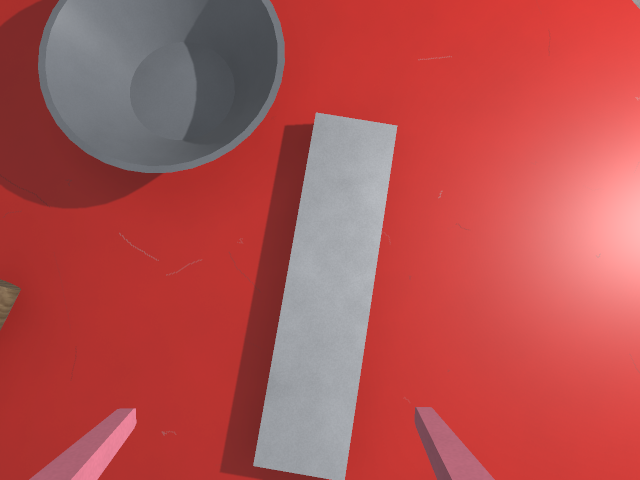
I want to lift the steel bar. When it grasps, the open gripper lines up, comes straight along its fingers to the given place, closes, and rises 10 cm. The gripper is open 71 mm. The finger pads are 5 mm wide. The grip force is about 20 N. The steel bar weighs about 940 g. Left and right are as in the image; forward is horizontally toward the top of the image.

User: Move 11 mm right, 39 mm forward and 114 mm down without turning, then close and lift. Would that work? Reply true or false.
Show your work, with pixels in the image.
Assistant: Open fingertips: (245, 289) and (388, 289)
Their height above the table: 20 mm
Way in: clear.
Between the pads: nothing. They close 4 mm short of it.
Answer: false
